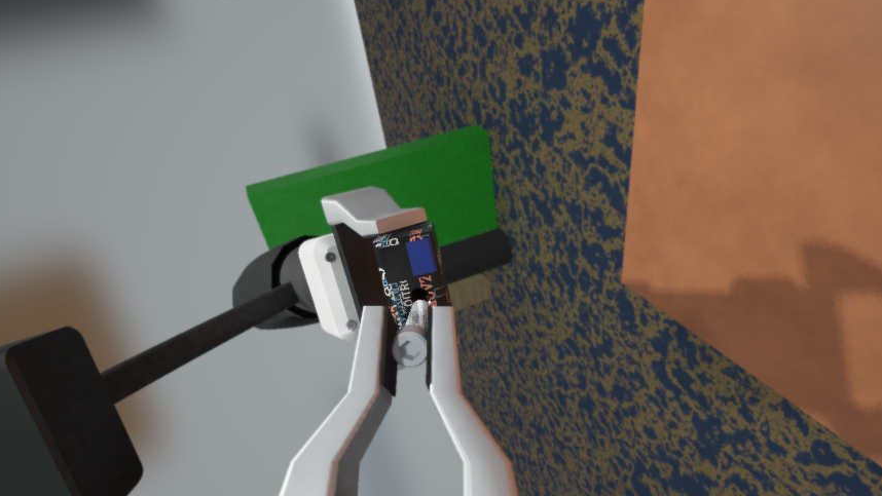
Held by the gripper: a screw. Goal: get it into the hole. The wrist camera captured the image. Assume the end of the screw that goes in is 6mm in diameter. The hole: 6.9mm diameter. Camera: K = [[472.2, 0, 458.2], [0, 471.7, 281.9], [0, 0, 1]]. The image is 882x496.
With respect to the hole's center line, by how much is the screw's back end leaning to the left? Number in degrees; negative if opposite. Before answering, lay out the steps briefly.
Tip at [421, 308]
30 mm back along its center line: [411, 344]
If it were straight, that would be at [415, 345]
The difference has a component of 3.8 px to the left
At about 4.04 px/mm, that's 3.8 / 4.04 = 0.9 mm
Its back end leans asin(0.9 / 30) = 2° that way, so its tip points to the right
Answer: 2
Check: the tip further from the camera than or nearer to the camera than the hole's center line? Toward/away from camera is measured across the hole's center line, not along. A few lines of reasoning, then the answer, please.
Tip at [421, 308], hole at [420, 297]
Gap along the axis ≈ 24.2 mm
Pushed straight in, it lands at [424, 288]
Its miss has a component of 10.2 px nearer to the camera
Scale that way ≈ 2.67 px/mm
Offset = 10.2 / 2.67 = 3.8 mm
Answer: nearer
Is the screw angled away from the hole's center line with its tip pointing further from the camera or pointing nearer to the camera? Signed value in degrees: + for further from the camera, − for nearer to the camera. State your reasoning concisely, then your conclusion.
Tip at [421, 308]
30 mm back along its center line: [411, 344]
If it were straight, that would be at [415, 345]
The difference has a component of 0.1 px nearer to the camera
At about 3.76 px/mm, that's 0.1 / 3.76 = 0.0 mm
Its back end leans asin(0.0 / 30) = 0° that way
Answer: 0
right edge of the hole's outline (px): [429, 299]
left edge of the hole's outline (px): [410, 296]
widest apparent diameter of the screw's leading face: 19 px
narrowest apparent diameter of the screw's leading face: 18 px
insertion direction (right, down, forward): [-0.03, -0.25, 0.97]
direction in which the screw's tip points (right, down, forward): [0.00, -0.24, 0.97]
